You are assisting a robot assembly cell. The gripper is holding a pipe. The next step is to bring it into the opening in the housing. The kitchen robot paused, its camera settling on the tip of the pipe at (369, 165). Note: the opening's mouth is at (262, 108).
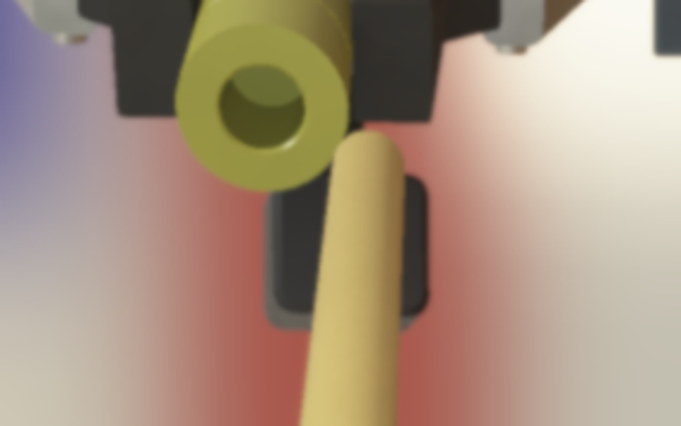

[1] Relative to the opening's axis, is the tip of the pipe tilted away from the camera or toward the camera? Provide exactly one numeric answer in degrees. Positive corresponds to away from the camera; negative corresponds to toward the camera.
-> 1

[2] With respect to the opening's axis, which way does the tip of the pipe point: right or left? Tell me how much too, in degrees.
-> right, 1°

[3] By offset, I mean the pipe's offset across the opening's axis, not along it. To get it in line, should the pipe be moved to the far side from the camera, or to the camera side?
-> To the far side from the camera, 3.1 mm.

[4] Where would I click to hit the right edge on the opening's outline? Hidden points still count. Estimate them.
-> (304, 115)

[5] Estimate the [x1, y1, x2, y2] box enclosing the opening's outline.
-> [219, 66, 304, 150]

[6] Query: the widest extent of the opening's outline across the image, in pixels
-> 88 px

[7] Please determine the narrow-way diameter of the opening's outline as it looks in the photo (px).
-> 82 px

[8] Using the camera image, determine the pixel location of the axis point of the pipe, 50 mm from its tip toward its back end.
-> (355, 343)

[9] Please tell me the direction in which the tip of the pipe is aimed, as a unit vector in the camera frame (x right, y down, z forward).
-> [-0.10, -0.47, 0.88]

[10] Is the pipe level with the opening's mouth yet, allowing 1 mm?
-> no

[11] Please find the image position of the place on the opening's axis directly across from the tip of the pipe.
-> (249, 178)

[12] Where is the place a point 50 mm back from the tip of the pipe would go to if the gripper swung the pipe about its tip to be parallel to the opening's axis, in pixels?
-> (359, 357)

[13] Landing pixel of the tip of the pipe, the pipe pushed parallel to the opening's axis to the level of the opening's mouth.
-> (372, 97)
